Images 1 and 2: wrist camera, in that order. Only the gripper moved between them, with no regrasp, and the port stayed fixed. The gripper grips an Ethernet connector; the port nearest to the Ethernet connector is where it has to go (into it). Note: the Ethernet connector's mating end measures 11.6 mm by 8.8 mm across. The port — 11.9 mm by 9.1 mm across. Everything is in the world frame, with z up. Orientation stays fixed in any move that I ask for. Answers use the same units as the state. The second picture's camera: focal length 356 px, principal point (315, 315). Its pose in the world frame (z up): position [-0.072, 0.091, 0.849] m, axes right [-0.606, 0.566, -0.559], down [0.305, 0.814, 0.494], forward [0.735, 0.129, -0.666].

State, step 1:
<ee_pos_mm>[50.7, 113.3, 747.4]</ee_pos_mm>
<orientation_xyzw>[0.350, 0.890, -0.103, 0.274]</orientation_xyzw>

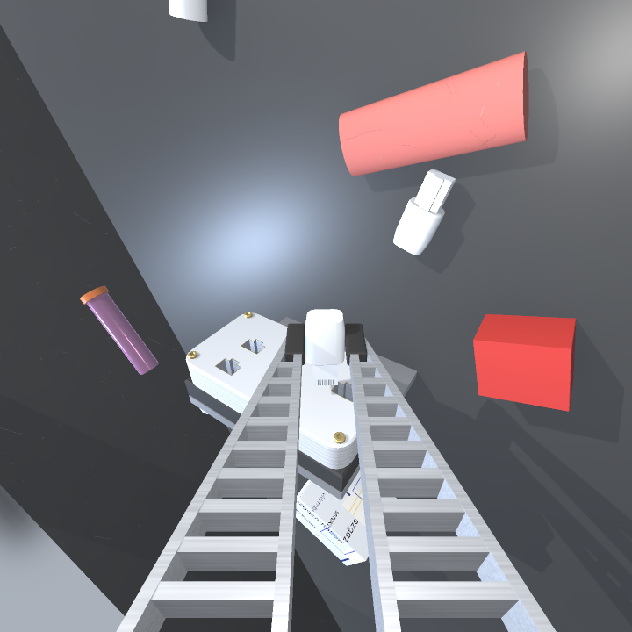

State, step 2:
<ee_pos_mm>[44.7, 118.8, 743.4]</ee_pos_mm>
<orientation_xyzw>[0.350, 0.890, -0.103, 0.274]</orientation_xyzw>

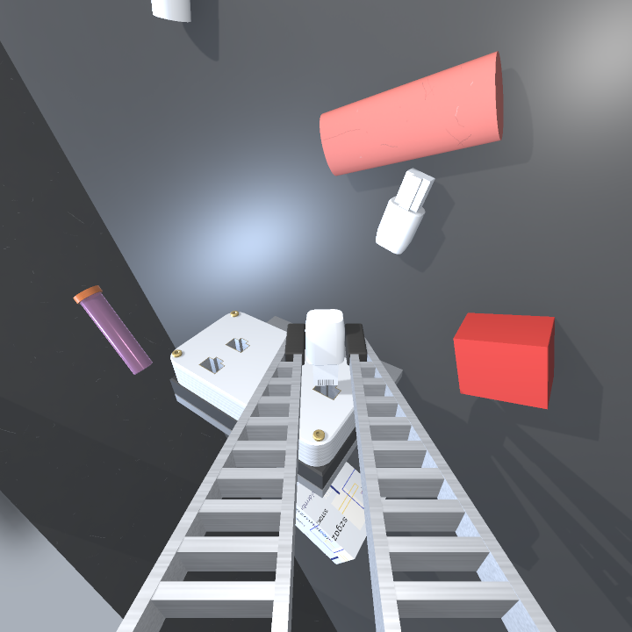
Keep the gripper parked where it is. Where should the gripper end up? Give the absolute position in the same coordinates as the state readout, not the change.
[44.7, 118.8, 743.4]

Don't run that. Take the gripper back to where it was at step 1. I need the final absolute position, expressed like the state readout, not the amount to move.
[50.7, 113.3, 747.4]
